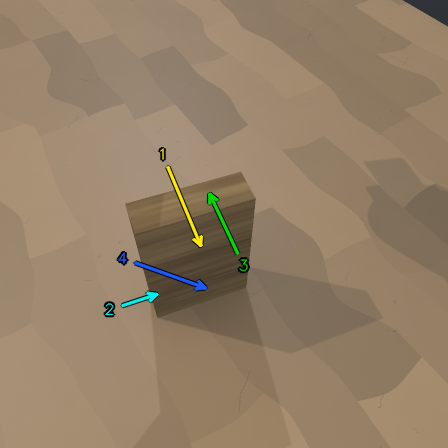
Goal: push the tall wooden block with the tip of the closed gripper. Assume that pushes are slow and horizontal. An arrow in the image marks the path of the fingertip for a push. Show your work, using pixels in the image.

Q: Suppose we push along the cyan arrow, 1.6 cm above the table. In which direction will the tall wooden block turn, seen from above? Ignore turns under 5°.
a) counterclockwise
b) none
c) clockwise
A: Center of mass: [195, 252]
Path: [122, 305] to [156, 294]
Looking along the push, its line passes 0.2 cm right of the center of mass.
That leaves almost no lever to turn it.
Answer: b
